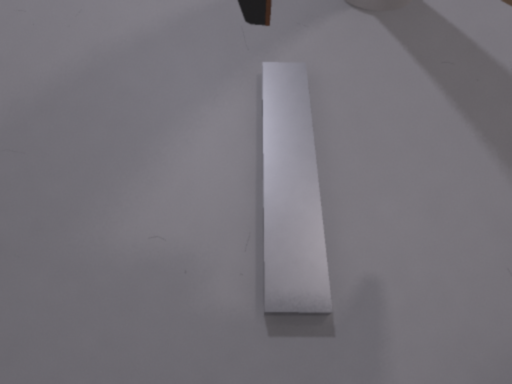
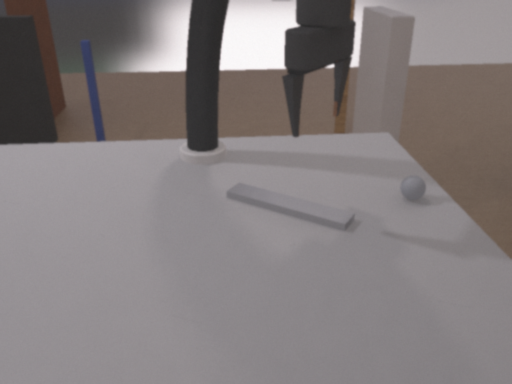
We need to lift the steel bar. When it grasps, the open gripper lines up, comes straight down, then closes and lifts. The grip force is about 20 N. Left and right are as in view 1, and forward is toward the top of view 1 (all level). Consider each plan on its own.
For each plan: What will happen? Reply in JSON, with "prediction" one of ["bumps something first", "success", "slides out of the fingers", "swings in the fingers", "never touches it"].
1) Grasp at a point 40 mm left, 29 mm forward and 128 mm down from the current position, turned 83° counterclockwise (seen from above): {"prediction": "bumps something first"}
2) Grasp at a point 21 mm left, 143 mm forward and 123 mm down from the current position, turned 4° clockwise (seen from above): {"prediction": "never touches it"}
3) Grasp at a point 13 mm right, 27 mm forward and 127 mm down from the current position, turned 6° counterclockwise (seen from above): {"prediction": "bumps something first"}
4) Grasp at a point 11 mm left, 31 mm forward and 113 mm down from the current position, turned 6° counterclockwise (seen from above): {"prediction": "never touches it"}
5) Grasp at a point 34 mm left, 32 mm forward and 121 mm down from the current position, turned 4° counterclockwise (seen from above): {"prediction": "success"}
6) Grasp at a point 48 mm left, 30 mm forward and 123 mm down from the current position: {"prediction": "success"}
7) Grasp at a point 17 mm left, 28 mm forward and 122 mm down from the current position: {"prediction": "success"}
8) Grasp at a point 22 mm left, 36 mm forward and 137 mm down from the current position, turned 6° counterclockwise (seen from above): {"prediction": "bumps something first"}
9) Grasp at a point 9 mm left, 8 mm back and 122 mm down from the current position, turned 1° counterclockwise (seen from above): {"prediction": "swings in the fingers"}
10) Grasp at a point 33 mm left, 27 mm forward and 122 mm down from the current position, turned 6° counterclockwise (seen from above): {"prediction": "success"}
